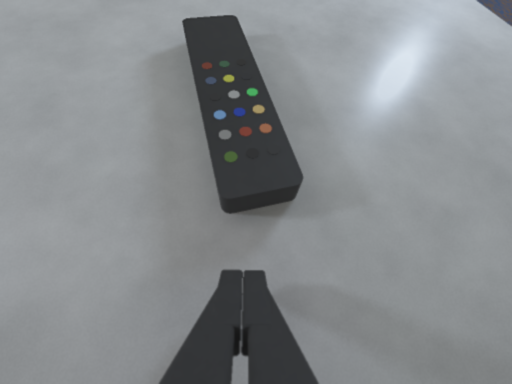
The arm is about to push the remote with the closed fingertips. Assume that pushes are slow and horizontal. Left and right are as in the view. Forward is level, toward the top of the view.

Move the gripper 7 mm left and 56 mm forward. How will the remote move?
It slides along with almost no turn.
